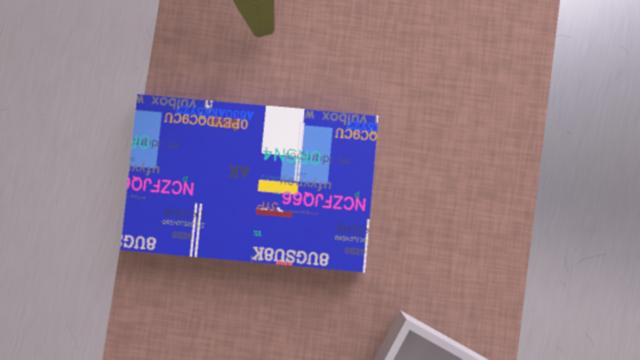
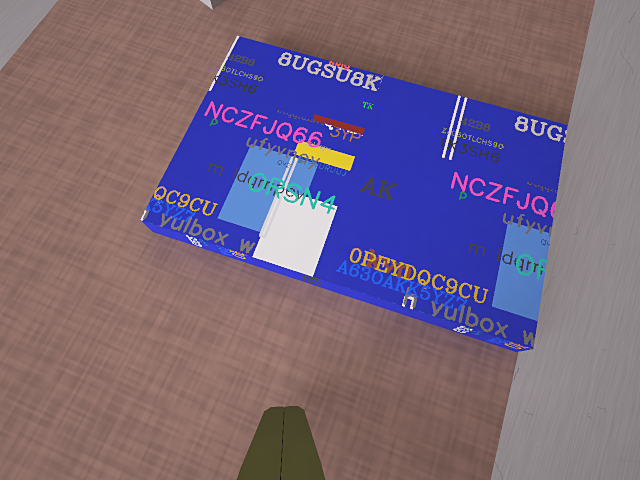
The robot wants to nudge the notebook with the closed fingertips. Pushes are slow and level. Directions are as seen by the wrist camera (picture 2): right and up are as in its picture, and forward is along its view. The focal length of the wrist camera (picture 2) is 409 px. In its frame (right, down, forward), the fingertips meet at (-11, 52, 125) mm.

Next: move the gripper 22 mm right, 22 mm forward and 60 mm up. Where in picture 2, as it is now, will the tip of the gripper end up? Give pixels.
(349, 218)

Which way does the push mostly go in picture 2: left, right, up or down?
up

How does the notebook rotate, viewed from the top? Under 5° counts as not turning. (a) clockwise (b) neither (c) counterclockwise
b
